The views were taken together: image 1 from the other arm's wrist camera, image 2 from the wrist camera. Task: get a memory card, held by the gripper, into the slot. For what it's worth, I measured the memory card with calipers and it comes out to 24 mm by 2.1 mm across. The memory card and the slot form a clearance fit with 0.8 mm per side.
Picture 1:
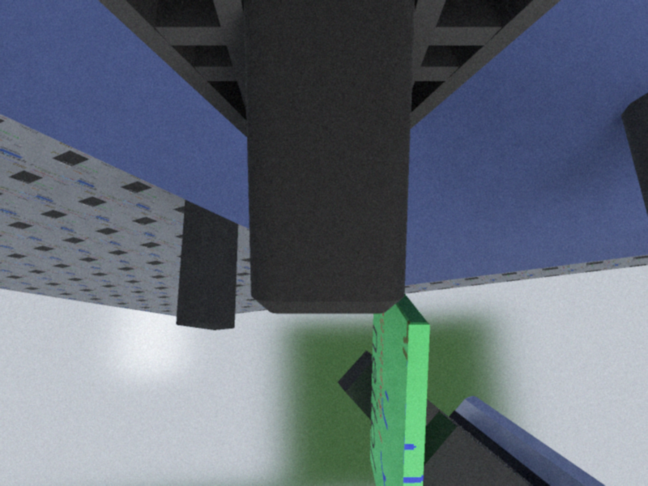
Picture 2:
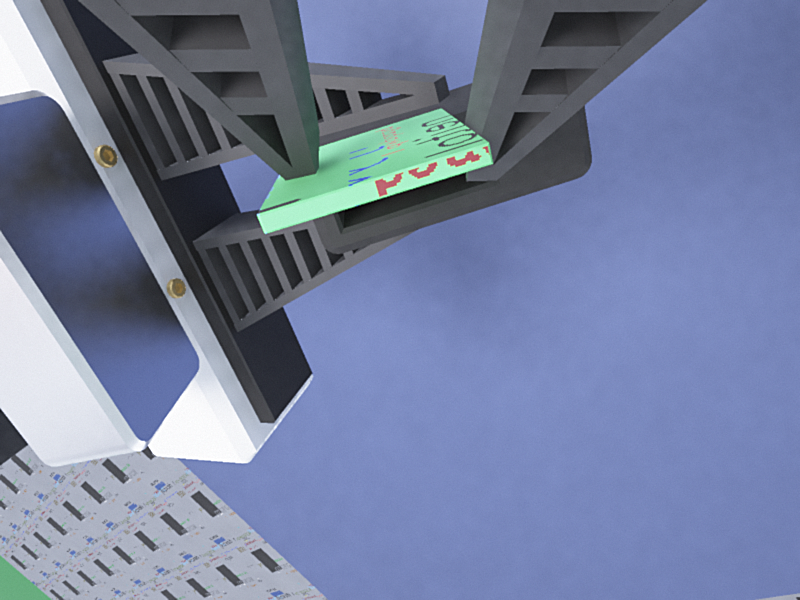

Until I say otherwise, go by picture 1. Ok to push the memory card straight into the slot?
No. Move the memory card 11.0 mm left and 3.7 mm to the far side. Then guide it straight in.
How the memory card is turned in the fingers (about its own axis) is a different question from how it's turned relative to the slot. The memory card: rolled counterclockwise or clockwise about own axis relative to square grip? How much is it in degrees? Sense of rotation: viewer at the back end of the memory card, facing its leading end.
Counterclockwise, 16.0°
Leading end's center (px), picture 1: (396, 291)
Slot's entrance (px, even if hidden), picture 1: (312, 278)
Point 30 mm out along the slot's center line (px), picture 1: (312, 475)
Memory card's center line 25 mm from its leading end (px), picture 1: (390, 469)
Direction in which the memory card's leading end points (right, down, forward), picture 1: [0.00, -0.99, -0.16]
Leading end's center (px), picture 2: (366, 139)
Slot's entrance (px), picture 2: (415, 194)
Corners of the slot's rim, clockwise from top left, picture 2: (335, 208), (489, 158), (494, 181), (343, 229)
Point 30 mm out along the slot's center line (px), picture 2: (443, 261)
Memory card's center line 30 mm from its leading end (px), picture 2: (373, 185)
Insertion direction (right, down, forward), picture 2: [-0.06, -0.43, 0.90]
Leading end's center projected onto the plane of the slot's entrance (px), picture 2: (366, 138)
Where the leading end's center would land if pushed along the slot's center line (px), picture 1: (396, 286)
